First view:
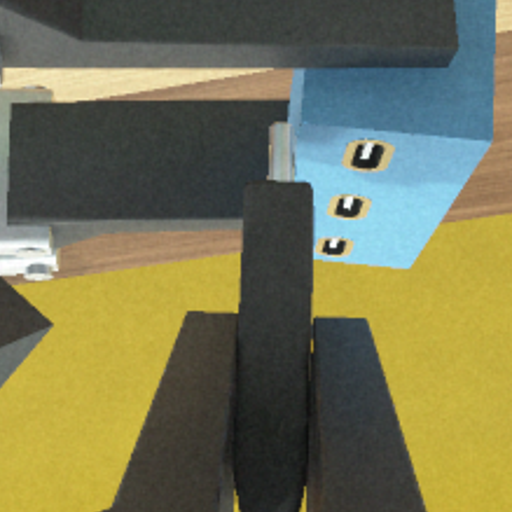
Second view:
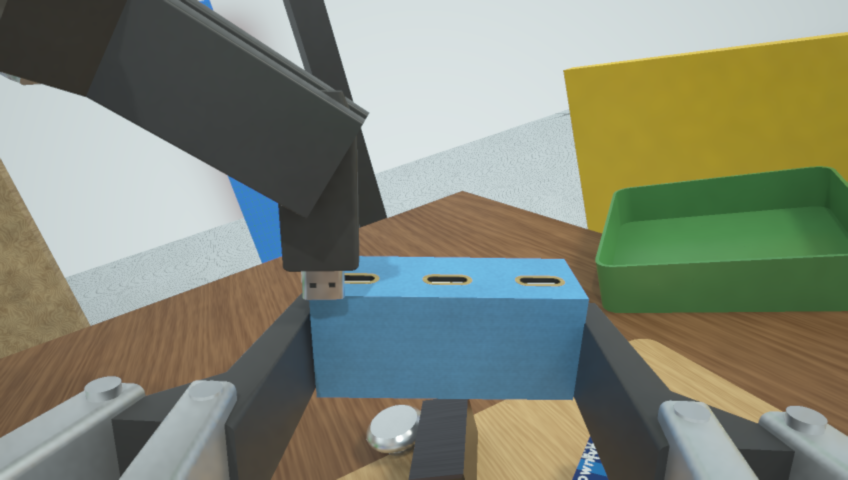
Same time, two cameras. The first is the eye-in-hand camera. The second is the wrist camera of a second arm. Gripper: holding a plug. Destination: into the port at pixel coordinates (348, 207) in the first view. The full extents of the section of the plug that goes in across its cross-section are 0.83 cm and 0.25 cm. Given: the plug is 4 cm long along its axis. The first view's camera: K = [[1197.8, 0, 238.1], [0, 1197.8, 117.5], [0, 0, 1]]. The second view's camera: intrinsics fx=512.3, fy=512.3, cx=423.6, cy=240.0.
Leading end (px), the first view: [283, 135]
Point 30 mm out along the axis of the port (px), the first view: [331, 457]
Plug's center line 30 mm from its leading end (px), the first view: [273, 430]
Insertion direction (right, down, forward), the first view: [0.10, -0.93, 0.35]
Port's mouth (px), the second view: [447, 279]
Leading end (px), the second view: [324, 297]
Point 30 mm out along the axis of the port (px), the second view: [452, 141]
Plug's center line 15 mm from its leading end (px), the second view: [320, 225]
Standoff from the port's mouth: 0 mm
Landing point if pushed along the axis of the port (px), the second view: [324, 299]
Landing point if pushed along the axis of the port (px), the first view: [283, 132]
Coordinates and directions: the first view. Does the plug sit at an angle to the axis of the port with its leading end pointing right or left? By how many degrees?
Left, 3°
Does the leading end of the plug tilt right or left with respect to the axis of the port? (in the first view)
Left
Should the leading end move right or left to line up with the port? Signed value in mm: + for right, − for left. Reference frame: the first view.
8
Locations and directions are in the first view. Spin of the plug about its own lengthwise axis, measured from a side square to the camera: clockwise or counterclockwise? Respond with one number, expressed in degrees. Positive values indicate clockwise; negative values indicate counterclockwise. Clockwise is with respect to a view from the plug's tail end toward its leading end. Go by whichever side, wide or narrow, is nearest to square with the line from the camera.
-3
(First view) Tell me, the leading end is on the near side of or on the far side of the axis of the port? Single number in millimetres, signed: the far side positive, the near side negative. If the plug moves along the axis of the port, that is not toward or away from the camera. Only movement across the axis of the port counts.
-25
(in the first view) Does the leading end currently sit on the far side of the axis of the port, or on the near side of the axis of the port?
Near side
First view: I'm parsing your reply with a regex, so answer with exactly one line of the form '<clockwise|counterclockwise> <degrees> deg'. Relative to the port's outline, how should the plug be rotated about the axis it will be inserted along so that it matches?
clockwise 5 deg
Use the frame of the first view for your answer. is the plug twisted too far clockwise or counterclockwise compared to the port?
counterclockwise
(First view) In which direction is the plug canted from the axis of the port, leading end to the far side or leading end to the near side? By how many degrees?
0°
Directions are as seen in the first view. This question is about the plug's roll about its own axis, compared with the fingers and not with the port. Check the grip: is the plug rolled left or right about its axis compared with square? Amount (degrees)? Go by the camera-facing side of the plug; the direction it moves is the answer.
Left, 3°
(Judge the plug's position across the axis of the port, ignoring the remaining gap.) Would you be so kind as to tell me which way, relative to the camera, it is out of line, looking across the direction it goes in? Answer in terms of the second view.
Toward the camera
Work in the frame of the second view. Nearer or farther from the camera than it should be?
nearer
